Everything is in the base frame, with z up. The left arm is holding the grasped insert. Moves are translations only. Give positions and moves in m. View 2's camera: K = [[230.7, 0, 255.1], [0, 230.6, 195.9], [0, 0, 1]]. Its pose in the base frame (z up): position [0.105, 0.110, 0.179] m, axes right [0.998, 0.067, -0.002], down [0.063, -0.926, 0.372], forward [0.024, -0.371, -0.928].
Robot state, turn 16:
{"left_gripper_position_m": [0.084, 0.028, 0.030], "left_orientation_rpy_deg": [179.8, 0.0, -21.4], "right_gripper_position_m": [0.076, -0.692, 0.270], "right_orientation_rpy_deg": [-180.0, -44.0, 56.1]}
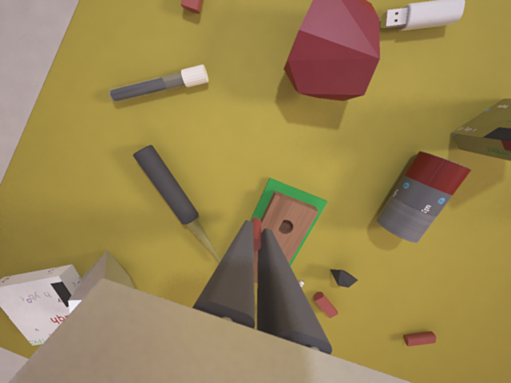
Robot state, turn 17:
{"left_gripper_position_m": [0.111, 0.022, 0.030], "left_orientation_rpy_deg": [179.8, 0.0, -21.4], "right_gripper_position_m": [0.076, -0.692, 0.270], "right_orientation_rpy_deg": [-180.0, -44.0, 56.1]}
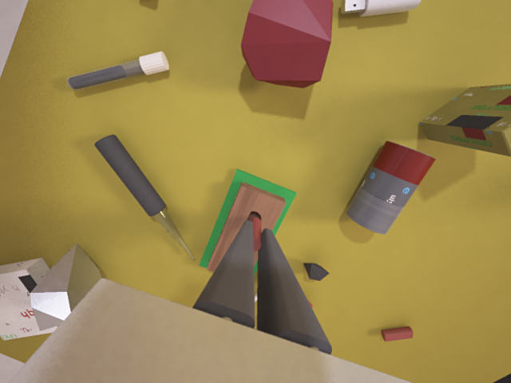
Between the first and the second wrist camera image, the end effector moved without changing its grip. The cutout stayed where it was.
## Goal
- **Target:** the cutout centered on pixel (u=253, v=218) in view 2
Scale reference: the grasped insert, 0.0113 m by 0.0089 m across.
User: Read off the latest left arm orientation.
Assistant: [179.8, 0.0, -21.4]
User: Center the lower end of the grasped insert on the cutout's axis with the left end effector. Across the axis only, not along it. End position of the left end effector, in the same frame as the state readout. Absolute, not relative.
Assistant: [0.110, 0.024, 0.030]
